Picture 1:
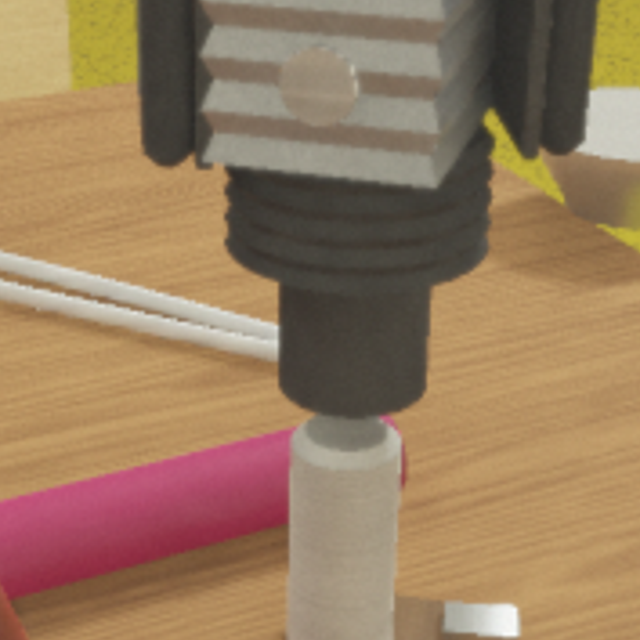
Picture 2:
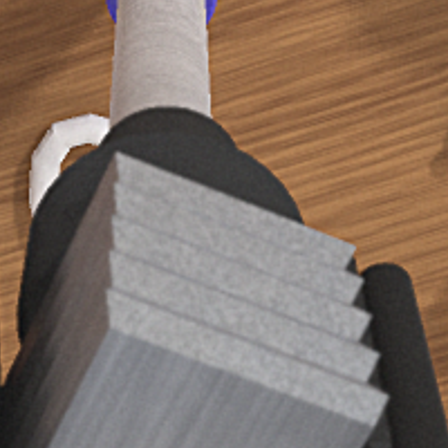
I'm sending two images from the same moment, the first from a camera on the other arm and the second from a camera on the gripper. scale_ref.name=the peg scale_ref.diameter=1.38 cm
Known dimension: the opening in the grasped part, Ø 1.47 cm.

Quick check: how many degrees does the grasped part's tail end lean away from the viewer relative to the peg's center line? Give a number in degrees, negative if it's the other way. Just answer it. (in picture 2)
-2
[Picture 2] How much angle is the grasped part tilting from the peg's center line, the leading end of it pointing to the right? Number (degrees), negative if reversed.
0
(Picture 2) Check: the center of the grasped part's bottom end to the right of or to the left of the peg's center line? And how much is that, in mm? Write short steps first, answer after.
Leading end at (167, 171), peg at (159, 173)
Gap along the axis ≈ 4.6 mm
Pushed straight on, it lands at (167, 152)
Its miss has a component of 7.6 px to the right
Scale that way ≈ 7.93 px/mm
Offset = 7.6 / 7.93 = 1.0 mm
So: Right, 1.0 mm
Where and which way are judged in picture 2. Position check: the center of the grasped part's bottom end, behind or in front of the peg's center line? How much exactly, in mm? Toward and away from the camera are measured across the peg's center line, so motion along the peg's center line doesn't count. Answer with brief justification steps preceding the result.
Picture 2: leading end at (167, 171), peg at (159, 173)
Picture 1: leading end at (352, 385), peg at (346, 430)
Let g be the gap along the axis, d the offset away from picture 2's camera, and s the offset to the right in picture 2
s ≈ 1.0 mm
In picture 2 it looks -0.3 mm out along the axis: 0.52 g + 0.85 d = -0.3
In picture 1 it looks 5.6 mm out along the axis: 0.87 g - 0.5 d + 0.08 s = 5.6
Solving: g = 4.5 mm, d = -3.1 mm
So: In front, 3.1 mm
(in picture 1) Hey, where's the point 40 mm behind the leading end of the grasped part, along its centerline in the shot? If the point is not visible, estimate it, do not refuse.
(361, 70)
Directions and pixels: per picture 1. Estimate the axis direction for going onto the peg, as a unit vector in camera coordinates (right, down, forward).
[0.00, 0.87, 0.49]
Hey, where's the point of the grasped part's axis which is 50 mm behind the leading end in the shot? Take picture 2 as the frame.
(166, 438)
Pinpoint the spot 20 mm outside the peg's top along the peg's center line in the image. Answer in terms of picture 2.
(158, 264)
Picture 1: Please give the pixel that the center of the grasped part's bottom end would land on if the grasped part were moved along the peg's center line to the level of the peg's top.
(350, 417)
